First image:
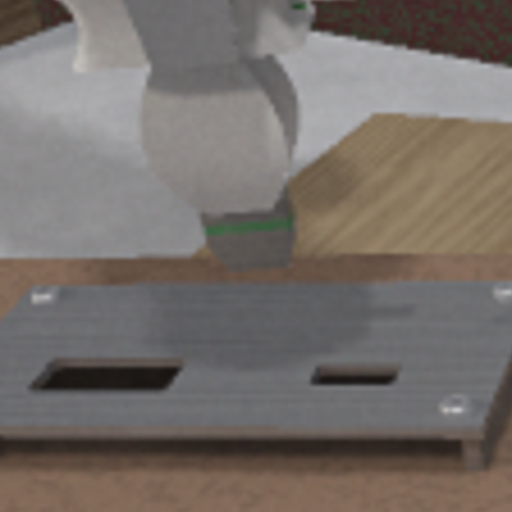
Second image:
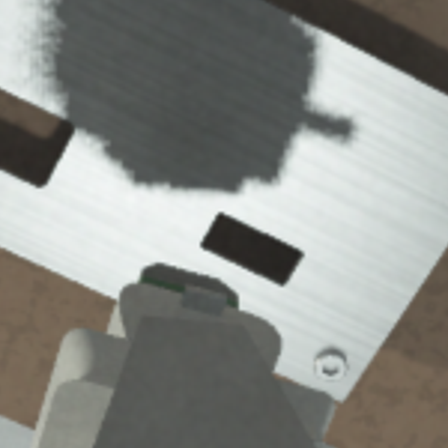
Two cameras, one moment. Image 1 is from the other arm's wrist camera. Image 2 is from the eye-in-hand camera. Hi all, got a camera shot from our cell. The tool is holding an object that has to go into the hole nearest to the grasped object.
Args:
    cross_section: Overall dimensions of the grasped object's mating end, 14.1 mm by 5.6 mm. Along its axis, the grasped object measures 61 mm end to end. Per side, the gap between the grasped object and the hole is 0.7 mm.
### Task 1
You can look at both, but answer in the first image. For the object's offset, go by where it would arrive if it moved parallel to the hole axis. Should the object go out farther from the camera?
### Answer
No
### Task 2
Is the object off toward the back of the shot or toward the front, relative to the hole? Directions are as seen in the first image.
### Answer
Toward the back
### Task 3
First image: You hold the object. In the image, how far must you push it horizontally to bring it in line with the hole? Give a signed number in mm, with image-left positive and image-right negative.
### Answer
-10.7 mm
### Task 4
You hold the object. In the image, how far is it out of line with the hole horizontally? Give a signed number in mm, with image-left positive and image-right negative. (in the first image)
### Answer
+10.7 mm
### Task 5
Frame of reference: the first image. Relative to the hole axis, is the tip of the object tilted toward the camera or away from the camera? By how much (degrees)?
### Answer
away, 1.8°
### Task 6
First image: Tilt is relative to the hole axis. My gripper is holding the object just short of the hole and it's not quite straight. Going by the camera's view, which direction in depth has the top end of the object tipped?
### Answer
Toward the camera
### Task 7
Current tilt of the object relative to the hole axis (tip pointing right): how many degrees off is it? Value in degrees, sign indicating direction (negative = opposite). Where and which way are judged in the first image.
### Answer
0.4
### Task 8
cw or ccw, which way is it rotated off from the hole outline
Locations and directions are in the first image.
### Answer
ccw
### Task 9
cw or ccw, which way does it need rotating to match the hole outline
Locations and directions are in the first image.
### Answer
cw
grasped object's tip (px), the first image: [261, 264]
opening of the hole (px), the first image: [355, 374]
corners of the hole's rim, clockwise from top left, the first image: [318, 364], [403, 363], [393, 384], [306, 384]
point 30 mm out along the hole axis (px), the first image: [316, 211]
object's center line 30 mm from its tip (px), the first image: [211, 85]
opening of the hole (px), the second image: [252, 249]
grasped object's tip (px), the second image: [185, 281]
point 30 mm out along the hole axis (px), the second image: [259, 343]
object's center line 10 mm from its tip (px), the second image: [184, 316]
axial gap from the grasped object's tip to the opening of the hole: 21.0 mm
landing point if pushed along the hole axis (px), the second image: [185, 219]
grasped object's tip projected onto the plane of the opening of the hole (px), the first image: [292, 374]
